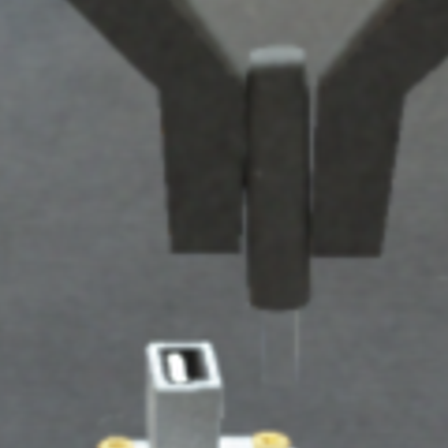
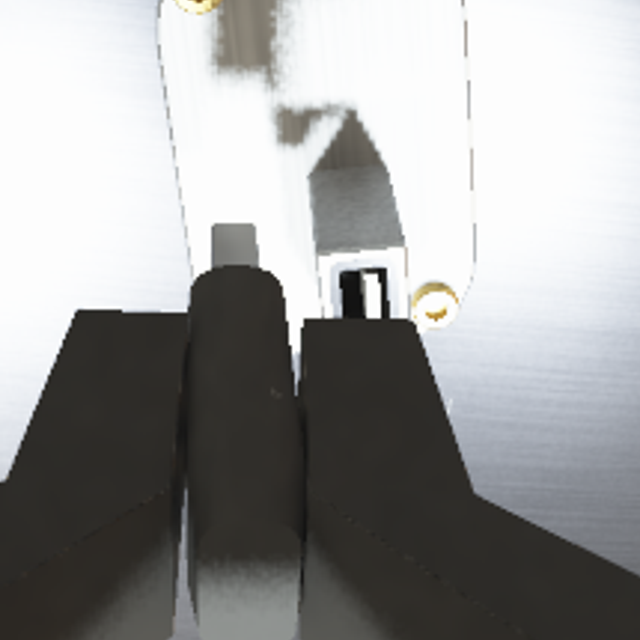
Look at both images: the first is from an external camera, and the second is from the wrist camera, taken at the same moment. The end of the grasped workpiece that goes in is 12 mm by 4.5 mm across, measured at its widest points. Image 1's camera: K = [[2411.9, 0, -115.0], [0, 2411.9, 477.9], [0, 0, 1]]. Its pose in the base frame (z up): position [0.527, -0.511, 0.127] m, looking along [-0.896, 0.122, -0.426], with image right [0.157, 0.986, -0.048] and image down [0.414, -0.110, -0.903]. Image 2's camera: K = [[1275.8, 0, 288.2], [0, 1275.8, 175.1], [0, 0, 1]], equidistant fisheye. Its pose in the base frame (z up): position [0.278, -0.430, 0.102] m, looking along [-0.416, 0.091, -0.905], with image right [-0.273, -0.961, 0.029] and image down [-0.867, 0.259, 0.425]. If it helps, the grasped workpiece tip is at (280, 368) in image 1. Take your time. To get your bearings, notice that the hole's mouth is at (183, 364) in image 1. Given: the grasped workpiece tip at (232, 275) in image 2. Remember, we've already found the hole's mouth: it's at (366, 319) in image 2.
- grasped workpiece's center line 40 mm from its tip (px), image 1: (277, 100)
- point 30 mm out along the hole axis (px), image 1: (184, 169)
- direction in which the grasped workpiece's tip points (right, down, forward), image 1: [0.08, 0.90, 0.43]
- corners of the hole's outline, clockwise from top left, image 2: (338, 270), (386, 265), (393, 365), (347, 370)
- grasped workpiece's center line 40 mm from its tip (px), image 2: (245, 538)
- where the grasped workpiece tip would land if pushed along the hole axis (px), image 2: (232, 265)
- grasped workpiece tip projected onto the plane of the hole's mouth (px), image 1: (280, 382)

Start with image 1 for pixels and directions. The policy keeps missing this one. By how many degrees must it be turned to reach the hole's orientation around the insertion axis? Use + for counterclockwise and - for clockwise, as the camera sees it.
8.1°

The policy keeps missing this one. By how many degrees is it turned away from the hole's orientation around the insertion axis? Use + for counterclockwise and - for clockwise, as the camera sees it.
-8.1°

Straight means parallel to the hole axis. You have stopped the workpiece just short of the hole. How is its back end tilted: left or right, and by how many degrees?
Left, 1.9°

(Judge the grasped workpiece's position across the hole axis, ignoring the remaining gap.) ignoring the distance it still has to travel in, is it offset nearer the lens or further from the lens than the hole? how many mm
nearer the lens, 7 mm

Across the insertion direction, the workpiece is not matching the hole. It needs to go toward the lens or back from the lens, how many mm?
Back from the lens, 7 mm.

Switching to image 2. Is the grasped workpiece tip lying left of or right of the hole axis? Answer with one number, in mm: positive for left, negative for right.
+13

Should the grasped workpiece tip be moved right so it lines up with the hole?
yes
